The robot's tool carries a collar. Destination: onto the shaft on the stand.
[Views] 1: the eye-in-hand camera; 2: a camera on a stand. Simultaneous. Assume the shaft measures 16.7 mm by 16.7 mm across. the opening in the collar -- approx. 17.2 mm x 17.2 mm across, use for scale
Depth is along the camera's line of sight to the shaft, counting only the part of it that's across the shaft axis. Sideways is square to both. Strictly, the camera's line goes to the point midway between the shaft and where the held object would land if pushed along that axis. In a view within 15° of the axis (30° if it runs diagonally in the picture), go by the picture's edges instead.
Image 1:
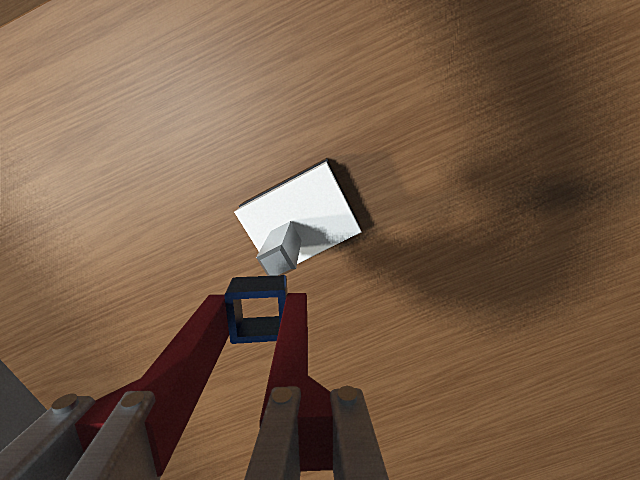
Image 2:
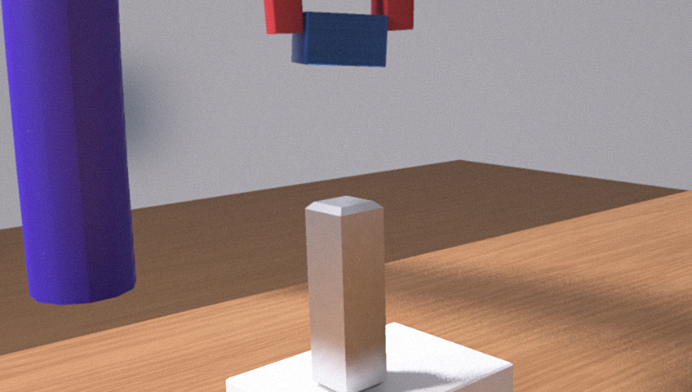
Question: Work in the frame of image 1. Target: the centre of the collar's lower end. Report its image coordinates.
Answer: [261, 299]

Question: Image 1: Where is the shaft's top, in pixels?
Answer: [275, 264]

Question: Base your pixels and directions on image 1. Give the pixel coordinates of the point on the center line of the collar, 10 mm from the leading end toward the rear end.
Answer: [258, 311]

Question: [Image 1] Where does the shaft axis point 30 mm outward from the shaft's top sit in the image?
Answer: [267, 288]

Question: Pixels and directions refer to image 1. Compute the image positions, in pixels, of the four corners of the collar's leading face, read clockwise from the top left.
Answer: [231, 277], [286, 274], [289, 321], [236, 324]

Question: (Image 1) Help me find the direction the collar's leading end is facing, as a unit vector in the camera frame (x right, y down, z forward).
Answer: [-0.10, -0.32, 0.94]

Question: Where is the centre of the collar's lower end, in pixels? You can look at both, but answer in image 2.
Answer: [337, 64]

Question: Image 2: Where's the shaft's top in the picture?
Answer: [343, 201]

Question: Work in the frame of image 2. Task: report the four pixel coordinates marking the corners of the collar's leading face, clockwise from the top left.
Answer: [290, 62], [365, 64], [387, 67], [305, 64]

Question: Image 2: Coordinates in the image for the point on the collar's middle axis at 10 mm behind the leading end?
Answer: [338, 29]

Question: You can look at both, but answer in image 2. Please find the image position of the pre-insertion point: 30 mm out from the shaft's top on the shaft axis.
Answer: [340, 101]

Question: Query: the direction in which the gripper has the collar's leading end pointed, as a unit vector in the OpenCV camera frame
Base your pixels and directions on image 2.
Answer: [-0.04, 0.98, 0.19]

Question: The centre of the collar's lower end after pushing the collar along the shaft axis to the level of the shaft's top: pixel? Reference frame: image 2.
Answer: [341, 201]

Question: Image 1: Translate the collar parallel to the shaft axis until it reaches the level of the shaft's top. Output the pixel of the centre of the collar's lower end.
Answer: [274, 265]

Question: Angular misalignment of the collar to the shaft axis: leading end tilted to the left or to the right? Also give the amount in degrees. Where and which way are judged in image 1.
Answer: 4° left

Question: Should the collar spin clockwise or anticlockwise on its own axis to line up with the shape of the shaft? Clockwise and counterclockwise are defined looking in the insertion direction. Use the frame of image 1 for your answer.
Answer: Anticlockwise

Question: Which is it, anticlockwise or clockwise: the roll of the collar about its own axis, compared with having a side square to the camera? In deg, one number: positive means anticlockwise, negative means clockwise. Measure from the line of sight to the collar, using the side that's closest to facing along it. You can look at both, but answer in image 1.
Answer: +15
